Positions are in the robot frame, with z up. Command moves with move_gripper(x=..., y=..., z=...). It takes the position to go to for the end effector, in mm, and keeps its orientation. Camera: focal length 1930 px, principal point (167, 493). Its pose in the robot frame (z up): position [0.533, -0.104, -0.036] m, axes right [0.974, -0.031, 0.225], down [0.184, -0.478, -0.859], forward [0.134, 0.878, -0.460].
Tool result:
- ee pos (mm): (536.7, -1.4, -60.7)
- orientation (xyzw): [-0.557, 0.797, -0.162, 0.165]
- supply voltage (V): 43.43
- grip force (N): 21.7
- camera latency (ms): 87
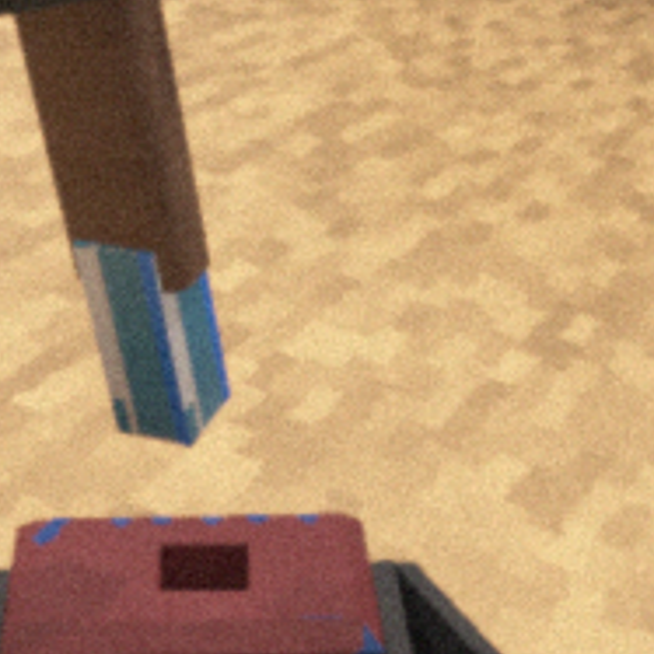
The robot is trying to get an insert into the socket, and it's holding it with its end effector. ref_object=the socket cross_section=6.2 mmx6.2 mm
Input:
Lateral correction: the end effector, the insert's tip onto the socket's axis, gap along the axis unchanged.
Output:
move_gripper(x=538.4, y=-0.5, z=-60.3)
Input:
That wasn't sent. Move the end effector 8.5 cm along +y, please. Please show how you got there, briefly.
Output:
Now at (536.7, -1.4, -60.7)
Move by (0.0, 85.0, 0.0)
x: 536.7 + 0.0 = 536.7
y: -1.4 + 85.0 = 83.6
z: -60.7 + 0.0 = -60.7
Final answer: move_gripper(x=536.7, y=83.6, z=-60.7)
